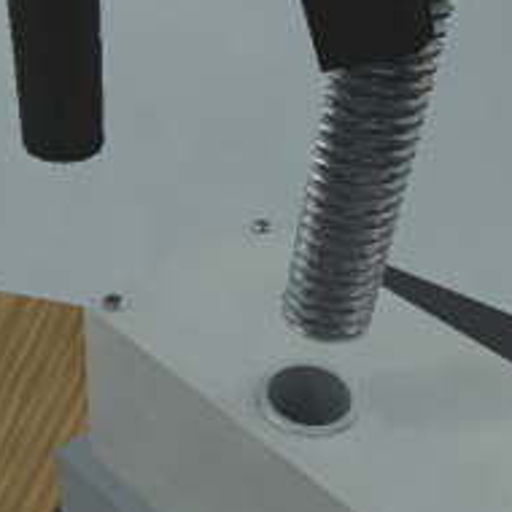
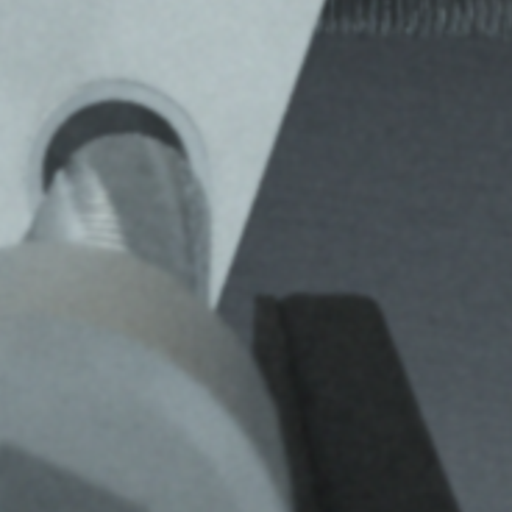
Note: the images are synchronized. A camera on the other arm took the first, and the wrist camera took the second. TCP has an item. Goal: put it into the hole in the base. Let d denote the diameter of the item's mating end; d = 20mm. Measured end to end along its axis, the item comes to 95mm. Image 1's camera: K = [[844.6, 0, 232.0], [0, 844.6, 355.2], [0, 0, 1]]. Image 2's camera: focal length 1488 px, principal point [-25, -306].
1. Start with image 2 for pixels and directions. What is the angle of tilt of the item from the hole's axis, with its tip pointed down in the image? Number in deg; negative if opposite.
0
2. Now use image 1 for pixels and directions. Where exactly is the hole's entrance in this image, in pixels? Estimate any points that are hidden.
[309, 394]
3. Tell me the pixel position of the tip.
[324, 320]
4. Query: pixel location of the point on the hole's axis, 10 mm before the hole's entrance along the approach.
[315, 363]
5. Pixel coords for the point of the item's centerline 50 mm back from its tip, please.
[376, 94]
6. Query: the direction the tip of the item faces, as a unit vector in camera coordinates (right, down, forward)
[-0.13, 0.81, 0.57]
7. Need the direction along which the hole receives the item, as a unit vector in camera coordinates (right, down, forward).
[-0.08, 0.74, 0.67]
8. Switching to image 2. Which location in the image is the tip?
[128, 215]
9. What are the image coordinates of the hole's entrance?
[116, 176]
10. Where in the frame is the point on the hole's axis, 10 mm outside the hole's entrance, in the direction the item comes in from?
[121, 192]
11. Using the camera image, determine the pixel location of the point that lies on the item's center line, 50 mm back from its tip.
[93, 350]
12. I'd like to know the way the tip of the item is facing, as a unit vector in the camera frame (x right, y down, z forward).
[0.16, 0.11, 0.98]
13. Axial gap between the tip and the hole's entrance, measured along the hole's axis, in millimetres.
23.0 mm
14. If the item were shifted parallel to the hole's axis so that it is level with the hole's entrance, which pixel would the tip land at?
[116, 175]
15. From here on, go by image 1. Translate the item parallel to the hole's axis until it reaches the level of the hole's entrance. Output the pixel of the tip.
[309, 394]
